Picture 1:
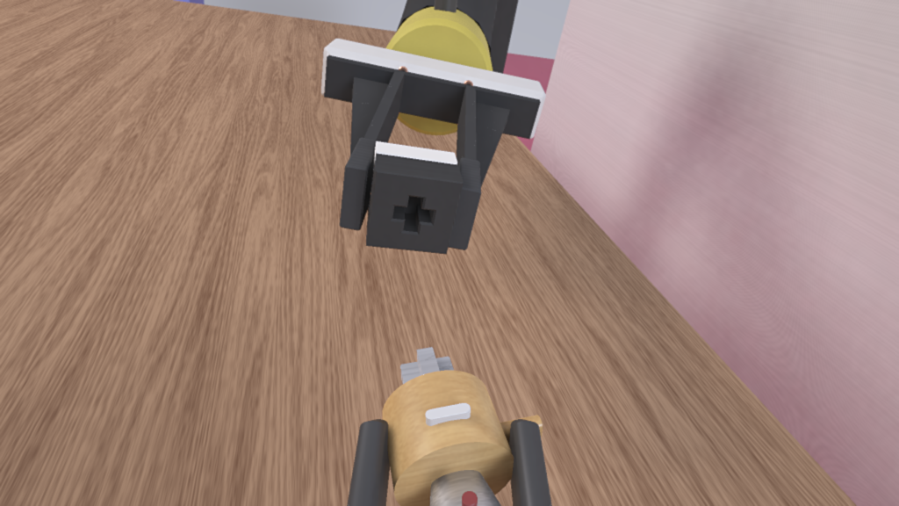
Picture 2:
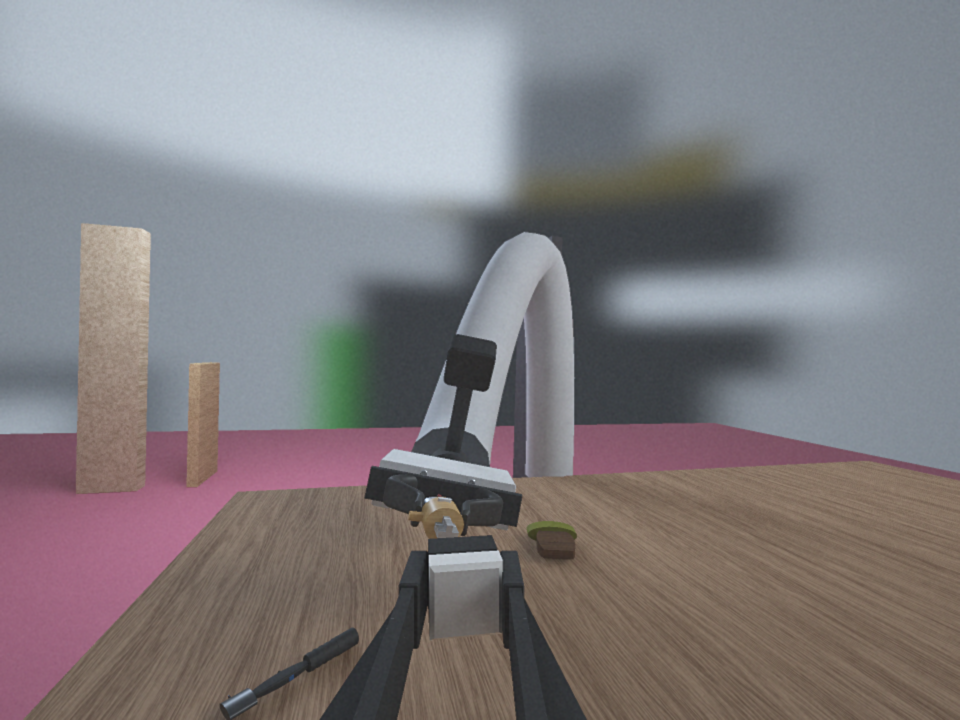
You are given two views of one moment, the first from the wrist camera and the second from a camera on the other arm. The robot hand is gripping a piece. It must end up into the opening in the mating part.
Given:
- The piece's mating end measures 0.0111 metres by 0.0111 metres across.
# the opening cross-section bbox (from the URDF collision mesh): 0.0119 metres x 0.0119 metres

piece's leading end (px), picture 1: (425, 365)
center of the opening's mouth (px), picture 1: (413, 215)
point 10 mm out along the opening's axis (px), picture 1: (415, 232)
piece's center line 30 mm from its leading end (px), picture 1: (458, 486)
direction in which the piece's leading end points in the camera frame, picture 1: [-0.23, -0.53, 0.82]
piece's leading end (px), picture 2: (448, 535)
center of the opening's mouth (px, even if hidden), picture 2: (460, 568)
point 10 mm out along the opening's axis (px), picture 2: (457, 556)
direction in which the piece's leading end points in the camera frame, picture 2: [0.26, 0.04, -0.97]
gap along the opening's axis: 52.9 mm
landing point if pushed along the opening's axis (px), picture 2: (457, 590)
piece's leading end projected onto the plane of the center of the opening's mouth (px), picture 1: (412, 240)
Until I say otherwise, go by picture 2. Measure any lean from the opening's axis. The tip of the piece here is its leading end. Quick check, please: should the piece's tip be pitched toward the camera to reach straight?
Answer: Yes
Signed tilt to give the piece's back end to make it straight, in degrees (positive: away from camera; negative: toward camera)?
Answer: +3.4°
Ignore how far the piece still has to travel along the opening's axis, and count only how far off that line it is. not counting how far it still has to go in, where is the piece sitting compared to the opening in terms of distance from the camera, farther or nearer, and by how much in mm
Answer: farther, 8.3 mm
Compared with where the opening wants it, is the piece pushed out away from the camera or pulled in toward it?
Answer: Pushed out
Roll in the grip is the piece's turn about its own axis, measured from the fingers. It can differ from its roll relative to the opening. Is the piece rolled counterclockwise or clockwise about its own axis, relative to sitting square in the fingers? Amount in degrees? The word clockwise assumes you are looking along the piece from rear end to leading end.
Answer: counterclockwise, 0.3°
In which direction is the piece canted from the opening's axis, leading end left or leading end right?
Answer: right
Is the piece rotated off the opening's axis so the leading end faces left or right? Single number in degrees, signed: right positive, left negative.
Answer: +6.2
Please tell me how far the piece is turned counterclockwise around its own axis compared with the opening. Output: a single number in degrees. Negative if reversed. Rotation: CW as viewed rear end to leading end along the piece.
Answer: +11.5
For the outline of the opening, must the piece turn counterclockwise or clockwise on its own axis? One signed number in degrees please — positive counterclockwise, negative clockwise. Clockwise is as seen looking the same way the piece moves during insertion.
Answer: -11.5
